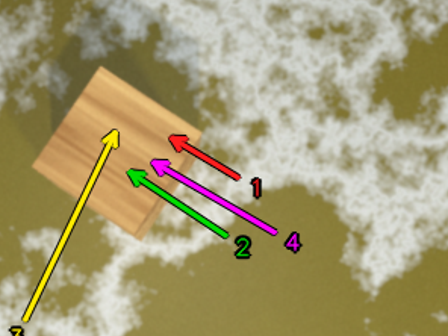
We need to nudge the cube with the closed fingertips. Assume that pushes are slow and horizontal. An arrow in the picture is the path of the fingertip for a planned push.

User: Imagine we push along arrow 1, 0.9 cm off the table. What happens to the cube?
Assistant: It slides, and turns counterclockwise by about 20° (seen from above).
